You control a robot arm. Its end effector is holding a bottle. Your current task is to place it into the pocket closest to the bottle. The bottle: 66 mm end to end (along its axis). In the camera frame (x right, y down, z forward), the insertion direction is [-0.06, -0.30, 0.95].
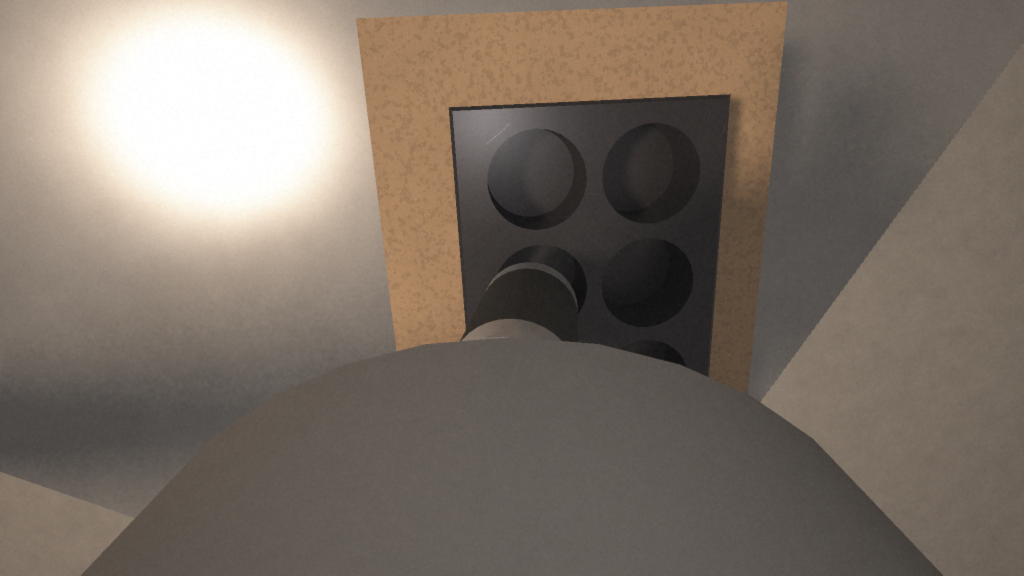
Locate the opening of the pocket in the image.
(540, 290)
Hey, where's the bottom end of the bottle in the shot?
(530, 305)
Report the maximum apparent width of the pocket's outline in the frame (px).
94 px
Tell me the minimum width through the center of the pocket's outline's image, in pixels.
88 px
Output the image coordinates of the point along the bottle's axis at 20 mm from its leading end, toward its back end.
(524, 333)
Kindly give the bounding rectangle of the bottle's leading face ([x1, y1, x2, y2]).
[492, 267, 569, 340]
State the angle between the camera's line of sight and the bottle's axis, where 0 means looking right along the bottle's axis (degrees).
21 deg
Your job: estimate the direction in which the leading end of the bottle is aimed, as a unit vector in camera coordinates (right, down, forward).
[0.11, -0.31, 0.94]
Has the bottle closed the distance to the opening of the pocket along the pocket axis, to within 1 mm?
no
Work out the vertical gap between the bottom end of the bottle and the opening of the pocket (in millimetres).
9 mm
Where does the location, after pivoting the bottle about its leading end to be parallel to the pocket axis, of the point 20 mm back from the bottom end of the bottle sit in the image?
(538, 332)
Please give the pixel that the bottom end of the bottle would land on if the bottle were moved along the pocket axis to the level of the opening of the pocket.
(527, 294)
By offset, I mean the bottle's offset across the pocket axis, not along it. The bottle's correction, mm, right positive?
4 mm
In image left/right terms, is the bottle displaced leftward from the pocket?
Yes
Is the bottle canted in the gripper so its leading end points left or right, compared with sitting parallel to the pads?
right
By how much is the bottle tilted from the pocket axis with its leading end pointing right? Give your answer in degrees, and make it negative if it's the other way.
10
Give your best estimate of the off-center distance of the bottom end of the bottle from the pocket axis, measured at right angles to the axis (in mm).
4 mm
